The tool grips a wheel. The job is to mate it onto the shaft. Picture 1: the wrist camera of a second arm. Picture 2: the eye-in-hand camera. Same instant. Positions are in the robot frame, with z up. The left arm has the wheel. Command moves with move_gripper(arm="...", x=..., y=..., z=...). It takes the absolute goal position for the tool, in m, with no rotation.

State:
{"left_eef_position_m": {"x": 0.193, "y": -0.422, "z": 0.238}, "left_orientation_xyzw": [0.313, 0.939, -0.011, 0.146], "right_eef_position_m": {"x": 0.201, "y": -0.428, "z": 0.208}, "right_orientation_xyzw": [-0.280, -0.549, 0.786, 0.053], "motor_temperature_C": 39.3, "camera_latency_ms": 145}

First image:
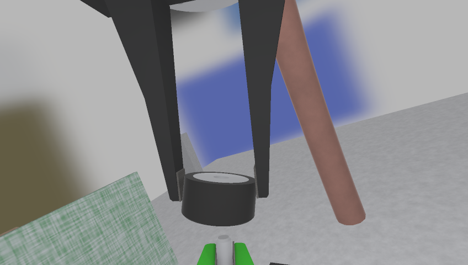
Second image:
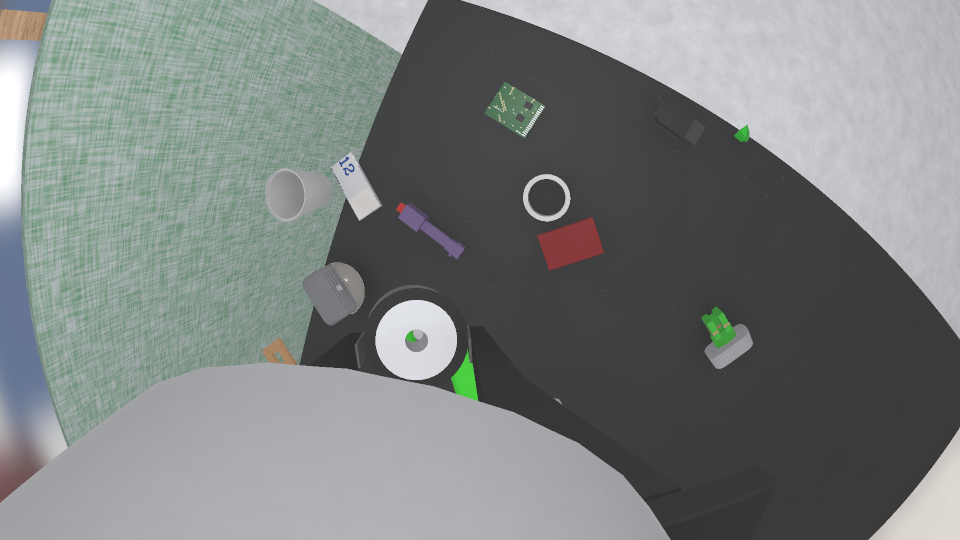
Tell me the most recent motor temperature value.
39.3 C
